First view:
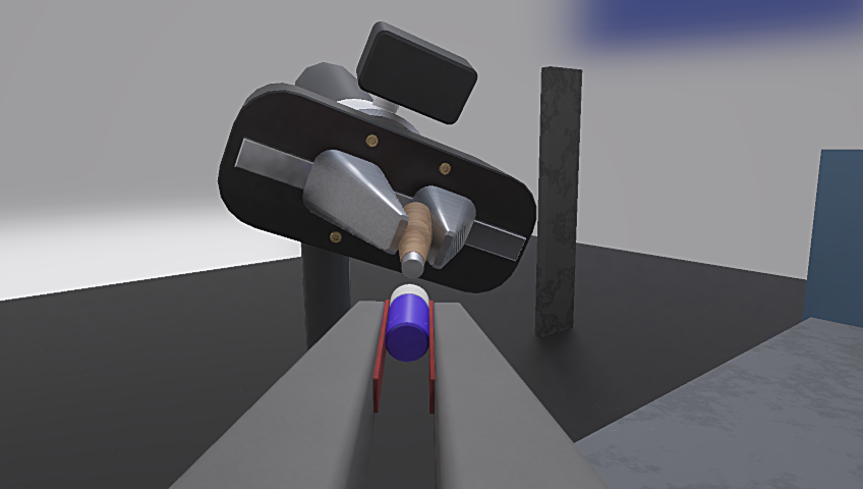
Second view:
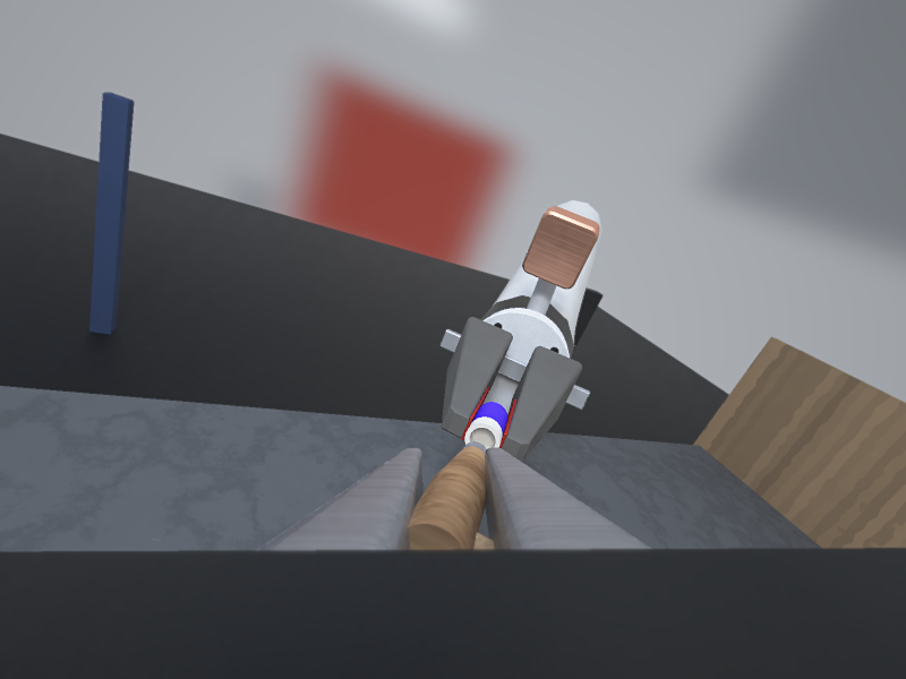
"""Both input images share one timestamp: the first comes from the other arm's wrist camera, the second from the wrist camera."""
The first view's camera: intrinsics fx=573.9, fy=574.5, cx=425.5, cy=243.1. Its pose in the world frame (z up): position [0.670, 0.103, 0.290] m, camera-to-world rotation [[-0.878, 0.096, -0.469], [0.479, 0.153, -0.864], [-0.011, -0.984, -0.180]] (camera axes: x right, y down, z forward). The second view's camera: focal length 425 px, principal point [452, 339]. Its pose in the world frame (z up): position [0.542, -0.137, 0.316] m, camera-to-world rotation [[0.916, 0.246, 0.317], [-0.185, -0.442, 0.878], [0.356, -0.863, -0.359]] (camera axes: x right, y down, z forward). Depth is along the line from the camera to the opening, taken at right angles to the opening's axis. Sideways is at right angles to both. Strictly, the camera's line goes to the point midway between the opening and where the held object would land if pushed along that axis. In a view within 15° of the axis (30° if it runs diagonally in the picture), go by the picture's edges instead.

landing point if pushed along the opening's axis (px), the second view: [485, 431]
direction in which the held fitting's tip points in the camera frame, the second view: [0.20, -0.09, 0.97]
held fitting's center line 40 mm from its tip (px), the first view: [415, 224]
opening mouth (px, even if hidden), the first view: [409, 302]
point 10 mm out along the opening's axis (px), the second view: [476, 453]
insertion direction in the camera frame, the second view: [0.22, -0.14, 0.96]
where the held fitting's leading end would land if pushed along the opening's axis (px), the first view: [411, 291]
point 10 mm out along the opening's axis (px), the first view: [410, 288]
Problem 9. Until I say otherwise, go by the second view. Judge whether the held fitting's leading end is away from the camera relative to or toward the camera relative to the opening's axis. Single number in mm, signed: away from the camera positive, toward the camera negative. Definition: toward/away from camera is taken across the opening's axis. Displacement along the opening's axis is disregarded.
-3.2
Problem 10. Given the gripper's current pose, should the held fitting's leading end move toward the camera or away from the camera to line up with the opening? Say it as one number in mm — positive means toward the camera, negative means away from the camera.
-3.2
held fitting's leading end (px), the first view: [412, 269]
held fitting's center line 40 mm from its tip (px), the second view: [440, 534]
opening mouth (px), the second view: [482, 440]
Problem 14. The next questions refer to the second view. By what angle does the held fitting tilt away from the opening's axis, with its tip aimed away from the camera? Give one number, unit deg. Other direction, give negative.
3
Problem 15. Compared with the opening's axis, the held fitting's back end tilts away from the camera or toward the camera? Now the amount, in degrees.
toward, 3°
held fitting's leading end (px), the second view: [475, 454]
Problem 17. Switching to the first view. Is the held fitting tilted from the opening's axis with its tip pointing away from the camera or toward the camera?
away
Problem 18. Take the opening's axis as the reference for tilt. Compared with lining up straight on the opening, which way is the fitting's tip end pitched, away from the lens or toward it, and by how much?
Away from the lens, 3°
